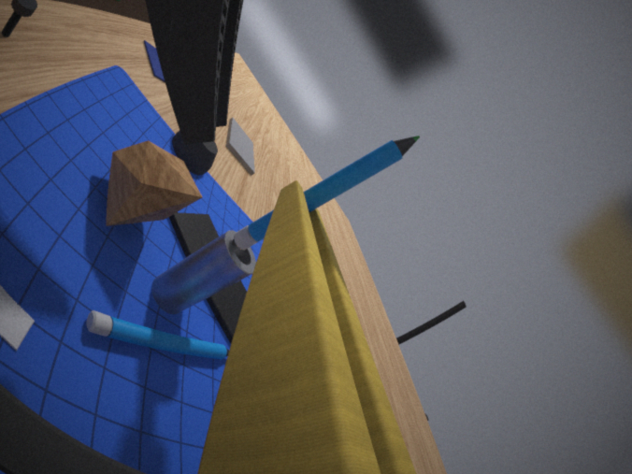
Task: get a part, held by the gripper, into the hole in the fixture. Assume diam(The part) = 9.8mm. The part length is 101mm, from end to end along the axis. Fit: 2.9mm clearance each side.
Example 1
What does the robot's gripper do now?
Shift the part 5 mm down in the image and 2 mm farther from the camera. Then push it straight in.
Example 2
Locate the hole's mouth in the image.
[241, 251]
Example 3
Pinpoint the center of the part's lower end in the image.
[238, 242]
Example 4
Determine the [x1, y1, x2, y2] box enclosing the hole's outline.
[232, 238, 251, 265]
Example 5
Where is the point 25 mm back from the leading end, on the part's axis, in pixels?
[278, 218]
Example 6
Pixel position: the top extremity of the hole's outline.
[234, 238]
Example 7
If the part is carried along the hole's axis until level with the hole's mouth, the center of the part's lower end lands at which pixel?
[235, 244]
